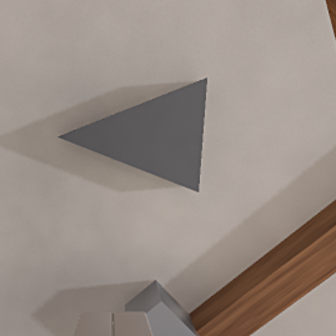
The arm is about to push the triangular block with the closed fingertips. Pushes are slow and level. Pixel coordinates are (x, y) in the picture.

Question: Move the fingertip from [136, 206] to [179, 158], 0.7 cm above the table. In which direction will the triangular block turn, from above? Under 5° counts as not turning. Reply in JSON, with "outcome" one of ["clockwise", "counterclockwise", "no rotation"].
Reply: {"outcome": "counterclockwise"}
